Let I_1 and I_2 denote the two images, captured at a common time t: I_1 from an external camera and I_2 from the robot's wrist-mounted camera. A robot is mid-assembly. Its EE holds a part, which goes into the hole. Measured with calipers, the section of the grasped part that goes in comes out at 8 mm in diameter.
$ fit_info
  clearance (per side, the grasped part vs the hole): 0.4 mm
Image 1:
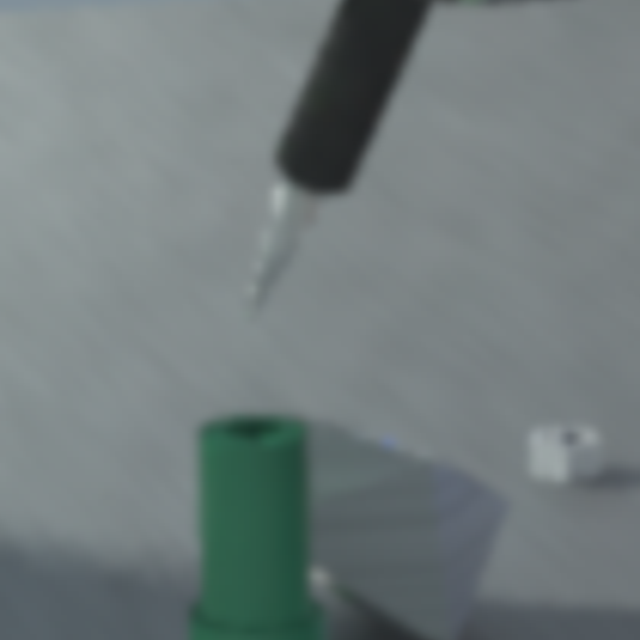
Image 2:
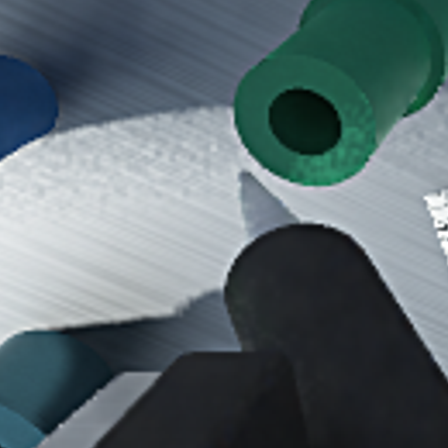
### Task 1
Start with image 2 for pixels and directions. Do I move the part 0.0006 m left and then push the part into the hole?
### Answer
Not yet. That move goes the wrong way. Swing the part's back end 30° left, pivoting on its tip. Move the part 0.0006 m right. Then slide it straight in.
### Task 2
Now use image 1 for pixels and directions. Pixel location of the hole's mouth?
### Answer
[252, 429]
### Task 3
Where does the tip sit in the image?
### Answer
[248, 318]
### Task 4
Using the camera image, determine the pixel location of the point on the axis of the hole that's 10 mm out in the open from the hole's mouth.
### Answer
[251, 366]
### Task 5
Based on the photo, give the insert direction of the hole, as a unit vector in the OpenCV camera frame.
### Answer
[0.02, 0.96, 0.27]
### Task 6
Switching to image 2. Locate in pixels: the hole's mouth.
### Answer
[305, 122]
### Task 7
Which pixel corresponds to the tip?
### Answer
[245, 177]
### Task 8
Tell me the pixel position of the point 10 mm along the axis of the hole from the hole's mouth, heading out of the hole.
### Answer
[276, 153]
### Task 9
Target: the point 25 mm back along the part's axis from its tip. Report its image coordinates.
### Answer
[292, 270]
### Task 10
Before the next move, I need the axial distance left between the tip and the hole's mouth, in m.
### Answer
0.0173
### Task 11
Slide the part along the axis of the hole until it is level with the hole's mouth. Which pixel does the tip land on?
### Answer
[299, 121]
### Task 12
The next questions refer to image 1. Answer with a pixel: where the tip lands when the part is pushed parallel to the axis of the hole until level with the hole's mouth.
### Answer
[250, 428]
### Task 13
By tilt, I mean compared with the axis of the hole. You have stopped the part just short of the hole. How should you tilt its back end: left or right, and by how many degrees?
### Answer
Left, 20°
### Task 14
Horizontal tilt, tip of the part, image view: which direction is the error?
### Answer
Left
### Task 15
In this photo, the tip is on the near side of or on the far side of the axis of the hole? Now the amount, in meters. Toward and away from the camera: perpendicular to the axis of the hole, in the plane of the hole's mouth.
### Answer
0.0006 m to the far side
